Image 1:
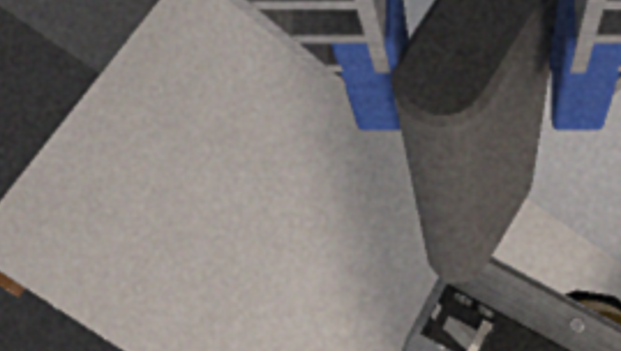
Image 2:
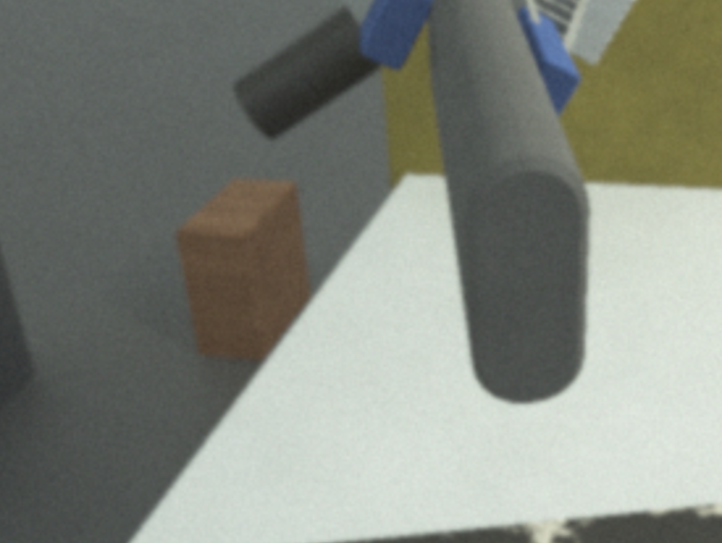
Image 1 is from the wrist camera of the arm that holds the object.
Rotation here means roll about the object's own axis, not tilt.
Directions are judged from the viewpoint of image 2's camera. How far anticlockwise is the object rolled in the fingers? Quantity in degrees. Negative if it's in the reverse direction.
30

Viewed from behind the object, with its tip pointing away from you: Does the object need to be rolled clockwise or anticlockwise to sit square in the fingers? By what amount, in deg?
30° anticlockwise

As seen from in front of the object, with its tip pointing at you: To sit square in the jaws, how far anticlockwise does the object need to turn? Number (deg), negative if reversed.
-30
